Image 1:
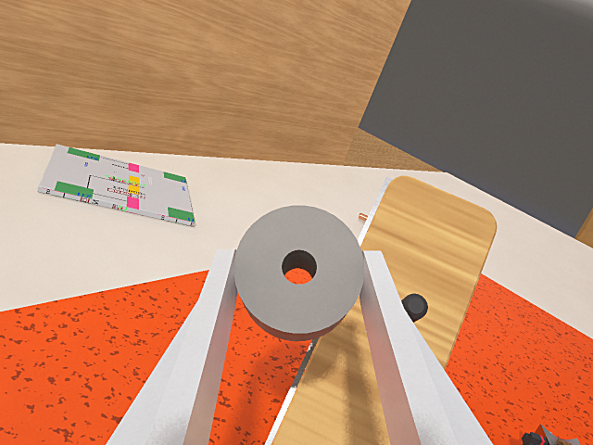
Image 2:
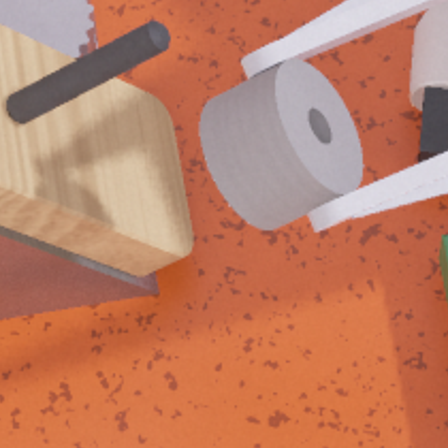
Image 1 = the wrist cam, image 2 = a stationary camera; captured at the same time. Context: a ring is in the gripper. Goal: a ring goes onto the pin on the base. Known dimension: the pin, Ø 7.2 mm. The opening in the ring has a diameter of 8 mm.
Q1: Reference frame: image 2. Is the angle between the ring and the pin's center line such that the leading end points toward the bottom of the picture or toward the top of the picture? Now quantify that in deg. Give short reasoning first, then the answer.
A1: Leading end at [244, 163]
10 mm back along its center line: [282, 144]
If it were straight, that would be at [283, 144]
The difference has a component of 0.4 px toward the top of the picture
At about 4.9 px/mm, that's 0.4 / 4.9 = 0.1 mm
Its rear end leans asin(0.1 / 10) = 1° that way, so its leading end points toward the bottom of the picture
So: 1° down
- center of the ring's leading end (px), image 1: [297, 283]
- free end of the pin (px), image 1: [416, 305]
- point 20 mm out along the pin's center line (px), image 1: [434, 292]
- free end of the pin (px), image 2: [164, 32]
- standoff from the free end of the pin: 7.3 mm
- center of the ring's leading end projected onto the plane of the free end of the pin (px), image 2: [216, 177]
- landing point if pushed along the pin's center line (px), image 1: [297, 288]
